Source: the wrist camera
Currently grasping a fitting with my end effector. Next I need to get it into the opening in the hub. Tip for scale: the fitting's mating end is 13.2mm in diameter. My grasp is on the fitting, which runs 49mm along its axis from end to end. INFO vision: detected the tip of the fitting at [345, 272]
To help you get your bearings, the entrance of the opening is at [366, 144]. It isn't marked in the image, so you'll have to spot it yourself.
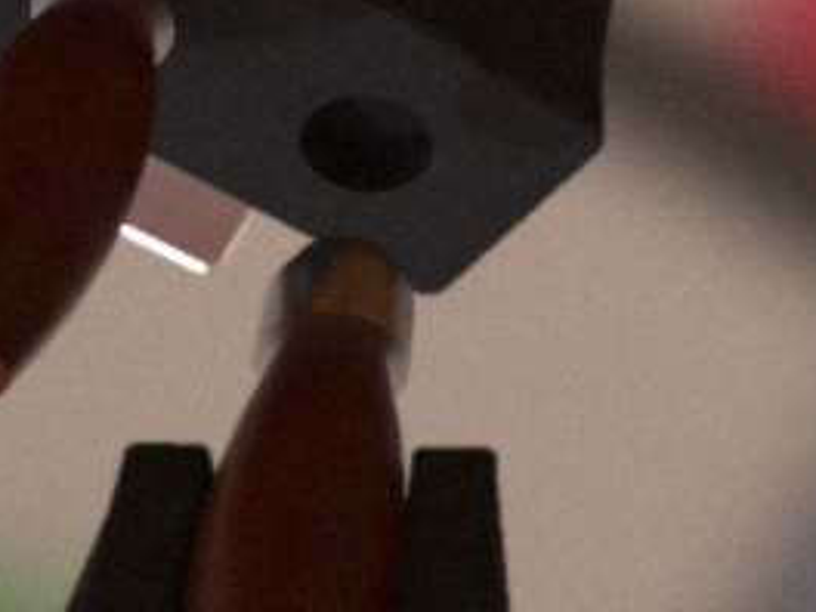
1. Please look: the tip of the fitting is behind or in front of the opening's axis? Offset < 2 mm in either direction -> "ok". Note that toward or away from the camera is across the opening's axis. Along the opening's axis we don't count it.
In front

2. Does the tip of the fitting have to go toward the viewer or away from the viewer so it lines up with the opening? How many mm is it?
Away, 2.9 mm

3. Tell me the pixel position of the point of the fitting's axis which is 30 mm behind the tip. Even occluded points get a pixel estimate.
[295, 589]

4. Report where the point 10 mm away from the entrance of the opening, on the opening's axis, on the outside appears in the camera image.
[354, 218]

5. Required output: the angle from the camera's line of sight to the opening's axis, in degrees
44°

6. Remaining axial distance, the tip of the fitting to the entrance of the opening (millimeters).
19.2 mm

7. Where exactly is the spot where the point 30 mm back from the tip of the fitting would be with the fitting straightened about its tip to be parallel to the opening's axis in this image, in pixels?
[295, 590]

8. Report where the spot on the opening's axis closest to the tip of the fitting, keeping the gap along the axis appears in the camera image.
[342, 293]

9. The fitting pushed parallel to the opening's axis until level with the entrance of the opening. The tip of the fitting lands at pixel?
[369, 124]

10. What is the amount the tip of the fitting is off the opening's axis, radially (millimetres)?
2.9 mm
